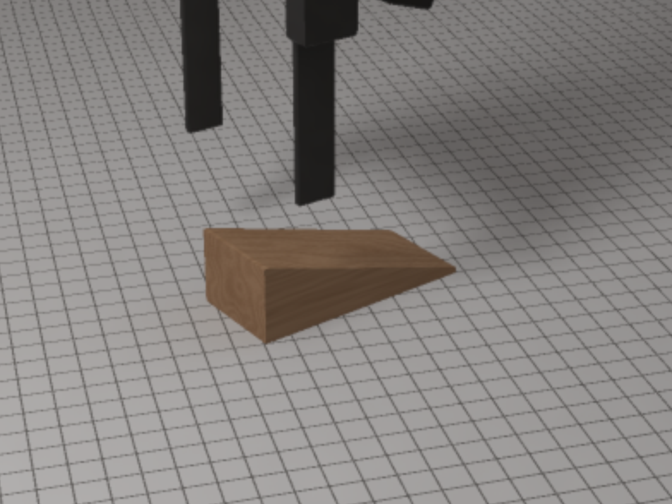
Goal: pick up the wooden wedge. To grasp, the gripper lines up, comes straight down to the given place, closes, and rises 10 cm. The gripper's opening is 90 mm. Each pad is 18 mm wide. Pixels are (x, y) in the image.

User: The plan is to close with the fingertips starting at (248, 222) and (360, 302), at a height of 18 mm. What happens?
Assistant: It's held firmly, and lifts cleanly.
